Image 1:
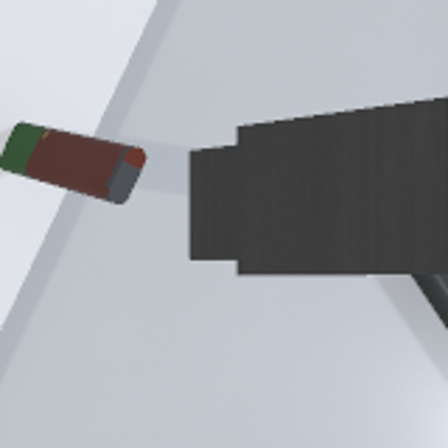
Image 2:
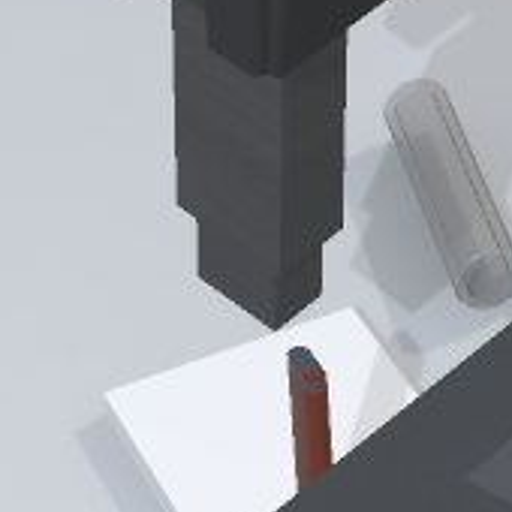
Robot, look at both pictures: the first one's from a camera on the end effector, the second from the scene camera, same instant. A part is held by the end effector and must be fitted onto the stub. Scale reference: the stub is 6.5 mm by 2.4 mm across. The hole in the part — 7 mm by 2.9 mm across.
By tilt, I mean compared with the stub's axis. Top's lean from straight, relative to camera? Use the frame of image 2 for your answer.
10° toward the camera.
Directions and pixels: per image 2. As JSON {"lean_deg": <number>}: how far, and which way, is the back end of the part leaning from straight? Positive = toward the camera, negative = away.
{"lean_deg": 10}
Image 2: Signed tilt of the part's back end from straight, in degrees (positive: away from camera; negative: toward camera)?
-10°
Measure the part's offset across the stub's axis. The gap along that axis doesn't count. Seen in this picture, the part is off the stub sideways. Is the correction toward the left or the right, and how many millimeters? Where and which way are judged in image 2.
Toward the right, 4.1 mm
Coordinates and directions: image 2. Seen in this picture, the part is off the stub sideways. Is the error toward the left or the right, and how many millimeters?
Toward the left, 4.1 mm
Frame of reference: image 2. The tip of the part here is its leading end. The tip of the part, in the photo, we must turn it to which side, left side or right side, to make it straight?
right
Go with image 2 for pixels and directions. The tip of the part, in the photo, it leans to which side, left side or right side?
left
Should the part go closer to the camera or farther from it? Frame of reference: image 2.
Farther
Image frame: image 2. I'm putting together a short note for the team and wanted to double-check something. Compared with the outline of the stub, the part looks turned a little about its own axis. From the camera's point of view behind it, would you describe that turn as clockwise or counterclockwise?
Counterclockwise
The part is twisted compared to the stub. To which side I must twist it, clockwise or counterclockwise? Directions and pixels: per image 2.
Clockwise
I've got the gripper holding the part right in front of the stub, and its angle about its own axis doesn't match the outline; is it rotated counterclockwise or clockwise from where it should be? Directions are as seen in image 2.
It's rotated 22° counterclockwise from where it should be.
